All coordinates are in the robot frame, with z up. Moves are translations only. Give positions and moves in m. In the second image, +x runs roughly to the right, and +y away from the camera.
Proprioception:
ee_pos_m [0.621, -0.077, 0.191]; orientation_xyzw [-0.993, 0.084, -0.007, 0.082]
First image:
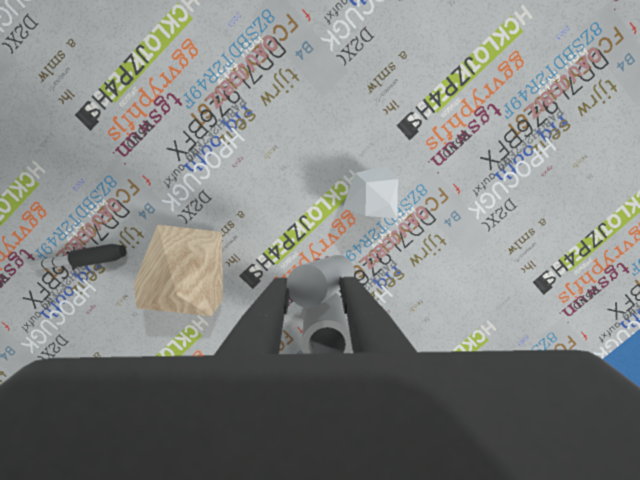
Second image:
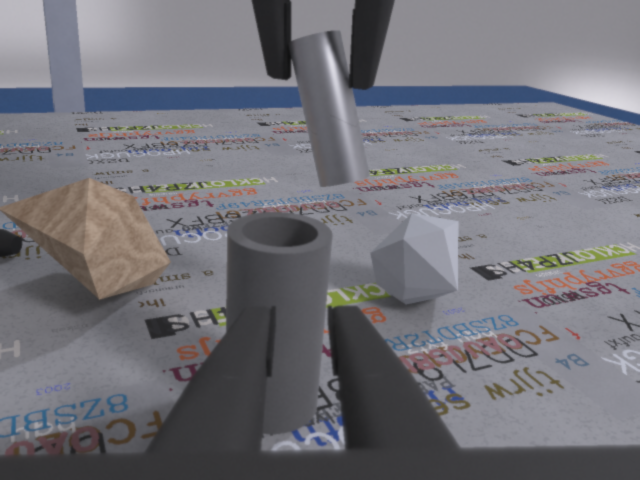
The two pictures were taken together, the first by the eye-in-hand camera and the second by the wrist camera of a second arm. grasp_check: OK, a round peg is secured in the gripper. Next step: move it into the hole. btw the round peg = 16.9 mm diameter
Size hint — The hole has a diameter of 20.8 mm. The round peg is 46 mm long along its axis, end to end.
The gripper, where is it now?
[0.621, -0.077, 0.191]
